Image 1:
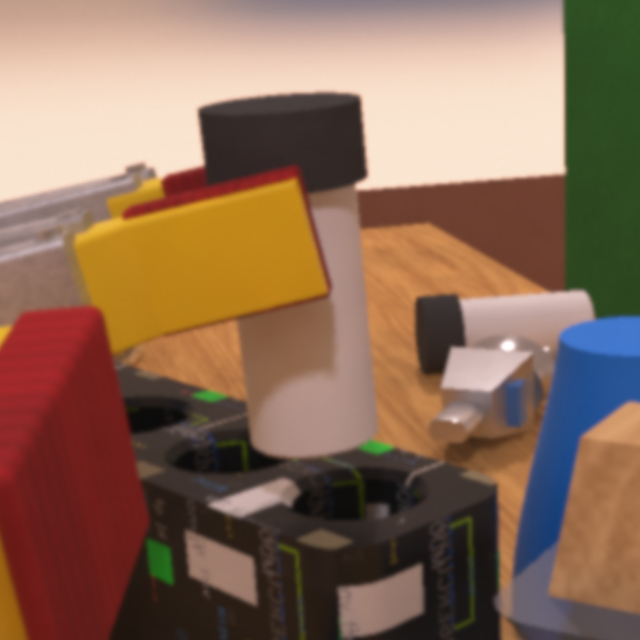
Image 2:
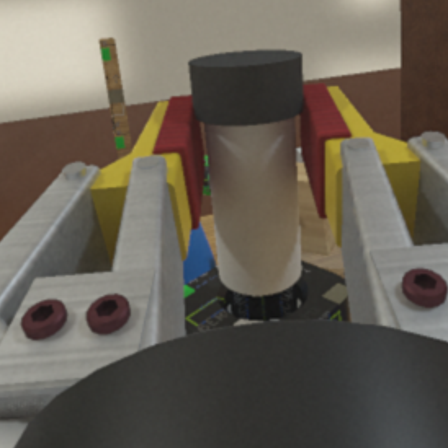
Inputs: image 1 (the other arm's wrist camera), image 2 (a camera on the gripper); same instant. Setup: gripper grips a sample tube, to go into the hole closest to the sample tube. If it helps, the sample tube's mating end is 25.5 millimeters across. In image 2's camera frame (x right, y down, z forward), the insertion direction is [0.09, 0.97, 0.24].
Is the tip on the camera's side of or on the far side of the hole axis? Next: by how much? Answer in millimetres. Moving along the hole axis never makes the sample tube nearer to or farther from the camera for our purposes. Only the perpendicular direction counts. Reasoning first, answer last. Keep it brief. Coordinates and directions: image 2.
Image 2: tip at (260, 271), hole at (262, 291)
Image 1: tip at (315, 438), hole at (355, 492)
Let g be the gap along the axis, d the offset away from image 2's camera, and s the offset to the right in image 2
s ≈ -0.2 mm
In image 2 it looks 5.7 mm out along the axis: 0.83 g + 0.56 d = 5.7
In image 1 it looks -7.4 mm across the axis (right is positive): 1.0 d - 0.07 s = -7.4
Solving: g = 11.9 mm, d = -7.4 mm
Final answer: Camera's side, 7.4 mm
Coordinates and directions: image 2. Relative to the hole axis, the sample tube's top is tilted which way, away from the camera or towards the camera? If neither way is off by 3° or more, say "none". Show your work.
Tip at (260, 271)
50 mm back along its center line: (249, 117)
If it were straight, that would be at (246, 116)
The difference has a component of 1.5 px towards the camera
At about 0.78 px/mm, that's 1.5 / 0.78 = 1.9 mm
Its top leans asin(1.9 / 50) = 2° that way, so its tip points away from the camera
Final answer: none
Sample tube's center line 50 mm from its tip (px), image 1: (289, 192)
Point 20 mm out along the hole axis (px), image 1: (350, 398)
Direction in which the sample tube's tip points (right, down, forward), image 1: [0.06, 0.95, 0.32]
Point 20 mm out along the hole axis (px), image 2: (257, 236)
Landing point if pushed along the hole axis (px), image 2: (263, 305)
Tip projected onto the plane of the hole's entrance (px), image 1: (319, 493)
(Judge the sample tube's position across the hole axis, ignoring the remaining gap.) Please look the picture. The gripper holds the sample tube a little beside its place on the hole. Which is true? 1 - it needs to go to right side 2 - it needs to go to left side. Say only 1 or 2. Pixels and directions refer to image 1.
1
